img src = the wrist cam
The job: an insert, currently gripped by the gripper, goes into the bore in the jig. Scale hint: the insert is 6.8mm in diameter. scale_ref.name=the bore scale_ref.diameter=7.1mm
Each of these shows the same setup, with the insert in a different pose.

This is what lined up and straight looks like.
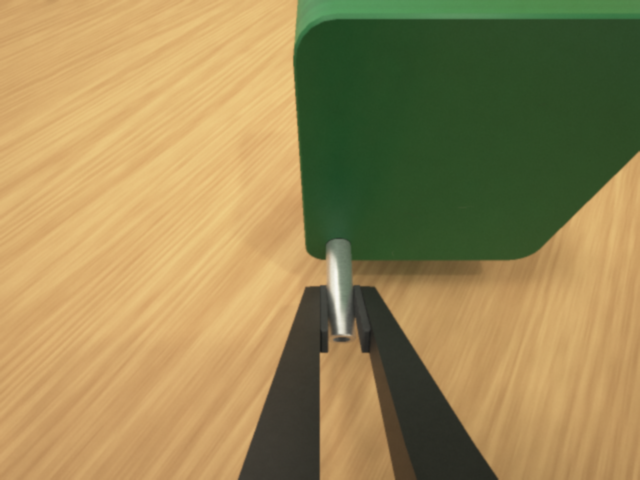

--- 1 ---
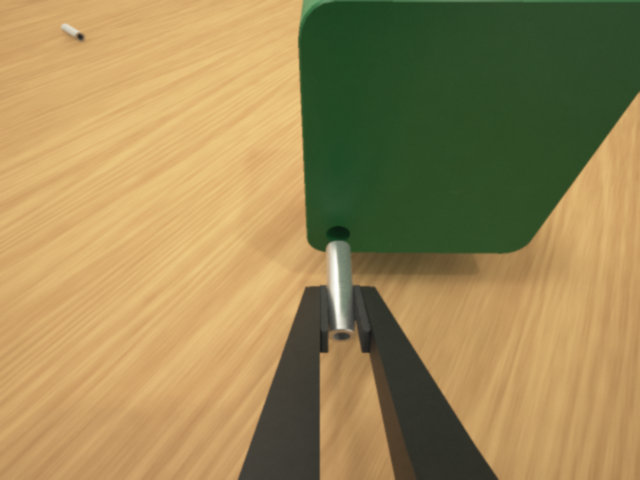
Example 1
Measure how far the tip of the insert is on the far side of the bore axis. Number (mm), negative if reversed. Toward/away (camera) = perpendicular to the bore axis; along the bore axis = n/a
0.1
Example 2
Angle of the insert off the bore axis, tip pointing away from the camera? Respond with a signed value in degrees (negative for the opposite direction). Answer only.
0
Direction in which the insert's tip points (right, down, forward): [0.00, -0.76, 0.65]
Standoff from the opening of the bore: 5.2 mm

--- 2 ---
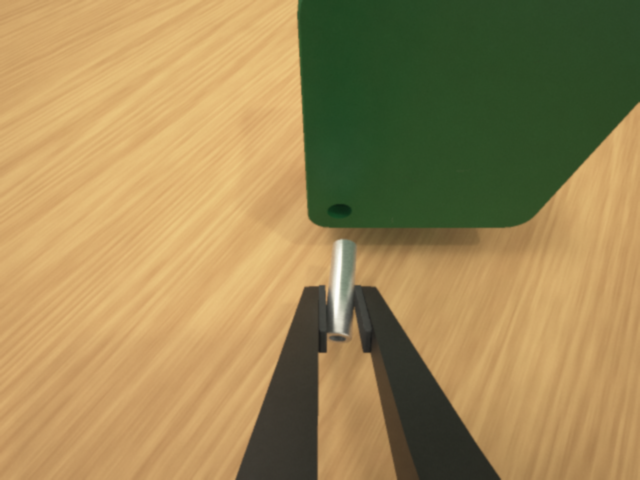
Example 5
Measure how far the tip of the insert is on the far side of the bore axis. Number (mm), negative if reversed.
3.1
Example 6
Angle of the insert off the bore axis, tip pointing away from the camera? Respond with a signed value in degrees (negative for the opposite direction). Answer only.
4
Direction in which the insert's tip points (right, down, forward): [0.11, -0.81, 0.57]
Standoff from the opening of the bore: 9.9 mm

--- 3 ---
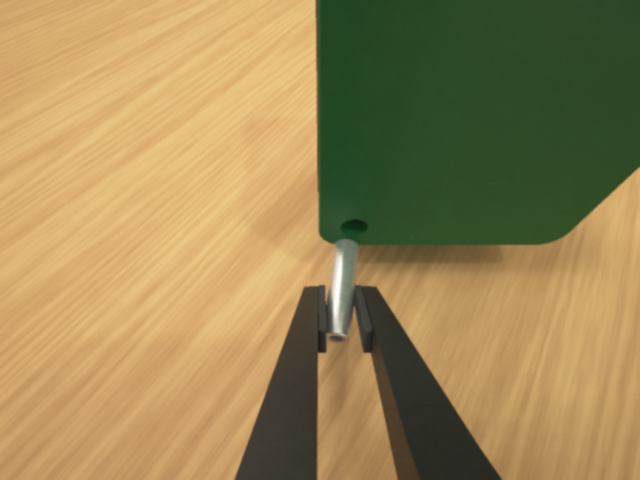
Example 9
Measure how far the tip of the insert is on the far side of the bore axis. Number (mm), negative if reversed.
7.8
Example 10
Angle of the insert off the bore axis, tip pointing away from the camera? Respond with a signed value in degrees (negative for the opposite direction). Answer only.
2
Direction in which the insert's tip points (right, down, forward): [0.13, -0.82, 0.56]
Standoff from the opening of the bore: 0.6 mm

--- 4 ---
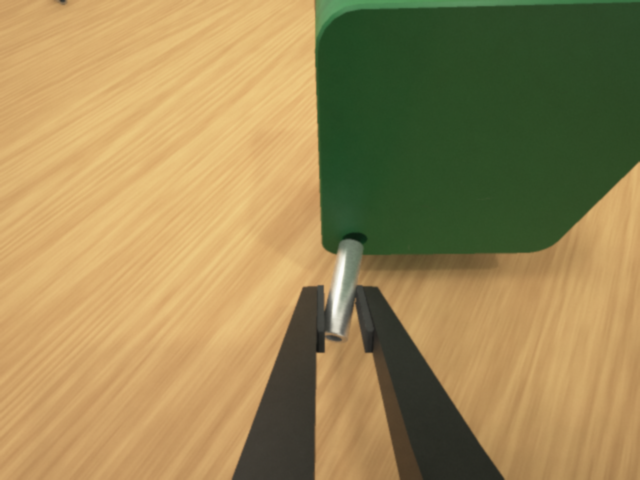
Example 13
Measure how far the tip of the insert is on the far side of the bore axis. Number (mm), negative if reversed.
0.7
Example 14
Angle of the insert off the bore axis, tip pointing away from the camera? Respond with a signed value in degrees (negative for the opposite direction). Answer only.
2
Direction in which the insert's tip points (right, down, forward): [0.21, -0.81, 0.55]
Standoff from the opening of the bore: 1.8 mm

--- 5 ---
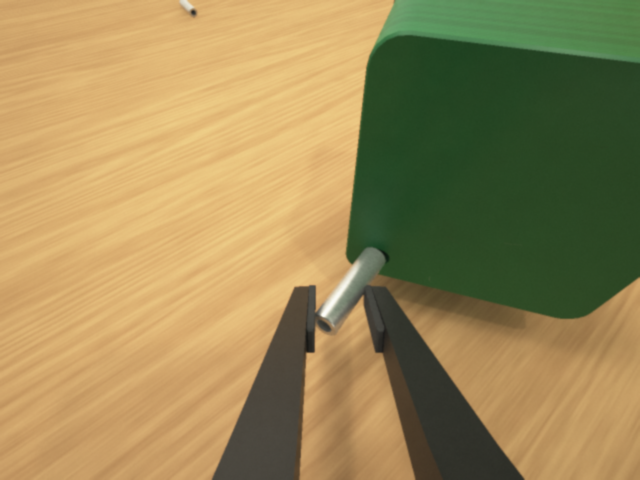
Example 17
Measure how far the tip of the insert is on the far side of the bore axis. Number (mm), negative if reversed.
-1.5
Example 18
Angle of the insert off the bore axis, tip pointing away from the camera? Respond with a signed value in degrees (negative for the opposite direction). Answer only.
6
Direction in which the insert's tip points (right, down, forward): [0.54, -0.58, 0.60]
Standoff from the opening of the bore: 1.5 mm

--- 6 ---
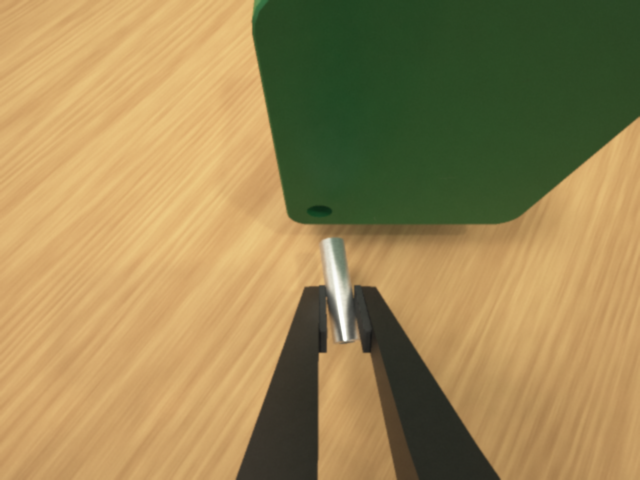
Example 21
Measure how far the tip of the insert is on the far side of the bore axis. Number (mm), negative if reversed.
1.3
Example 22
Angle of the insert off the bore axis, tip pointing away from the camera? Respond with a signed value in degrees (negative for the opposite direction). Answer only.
0
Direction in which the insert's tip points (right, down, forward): [-0.13, -0.92, 0.38]
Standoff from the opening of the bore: 8.8 mm

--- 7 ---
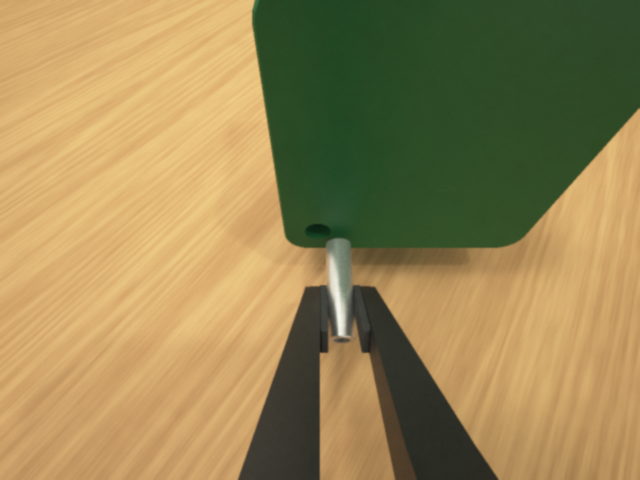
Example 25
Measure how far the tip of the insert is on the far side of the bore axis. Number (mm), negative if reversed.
3.7
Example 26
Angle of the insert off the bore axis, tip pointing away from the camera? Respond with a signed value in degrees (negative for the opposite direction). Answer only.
-2
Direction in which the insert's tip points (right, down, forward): [0.00, -0.86, 0.52]
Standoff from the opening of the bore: 2.0 mm
